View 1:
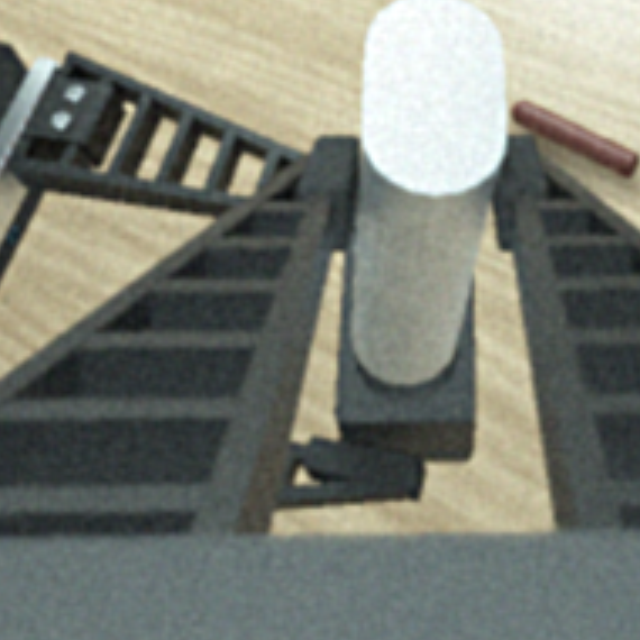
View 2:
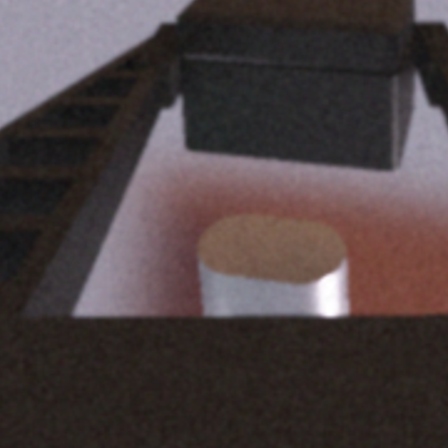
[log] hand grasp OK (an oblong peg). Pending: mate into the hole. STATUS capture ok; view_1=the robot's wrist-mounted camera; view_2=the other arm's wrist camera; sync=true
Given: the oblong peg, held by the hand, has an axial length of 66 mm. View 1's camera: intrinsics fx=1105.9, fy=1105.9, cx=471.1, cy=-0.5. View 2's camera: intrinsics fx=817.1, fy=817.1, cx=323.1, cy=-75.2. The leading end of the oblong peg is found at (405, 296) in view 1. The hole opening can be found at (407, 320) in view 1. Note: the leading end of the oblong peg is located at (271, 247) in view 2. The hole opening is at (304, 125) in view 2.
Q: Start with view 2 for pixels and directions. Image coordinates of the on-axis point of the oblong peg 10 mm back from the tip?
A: (274, 285)

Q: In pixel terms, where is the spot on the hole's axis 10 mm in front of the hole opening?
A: (306, 170)

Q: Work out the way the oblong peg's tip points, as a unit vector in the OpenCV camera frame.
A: [-0.03, -0.94, -0.34]

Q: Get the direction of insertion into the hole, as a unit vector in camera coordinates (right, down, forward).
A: [-0.02, -0.96, -0.26]

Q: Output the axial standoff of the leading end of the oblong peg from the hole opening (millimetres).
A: 29

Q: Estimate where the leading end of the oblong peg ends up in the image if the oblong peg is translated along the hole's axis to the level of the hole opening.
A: (266, 120)

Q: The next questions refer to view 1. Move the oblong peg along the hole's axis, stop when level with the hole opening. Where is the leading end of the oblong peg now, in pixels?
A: (408, 359)

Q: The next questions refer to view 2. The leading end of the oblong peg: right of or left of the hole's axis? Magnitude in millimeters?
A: 8 mm left

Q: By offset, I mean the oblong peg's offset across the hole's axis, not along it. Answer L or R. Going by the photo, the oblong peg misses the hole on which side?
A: L

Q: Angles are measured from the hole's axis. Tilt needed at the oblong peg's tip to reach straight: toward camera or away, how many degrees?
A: Away, 5°

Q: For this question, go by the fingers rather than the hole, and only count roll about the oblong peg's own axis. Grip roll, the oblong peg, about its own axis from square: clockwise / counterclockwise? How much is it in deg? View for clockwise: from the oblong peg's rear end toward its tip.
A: 0°

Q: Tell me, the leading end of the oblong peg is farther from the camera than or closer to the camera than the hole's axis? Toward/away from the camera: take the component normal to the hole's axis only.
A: farther

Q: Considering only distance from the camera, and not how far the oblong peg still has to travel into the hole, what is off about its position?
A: It is too far from the camera
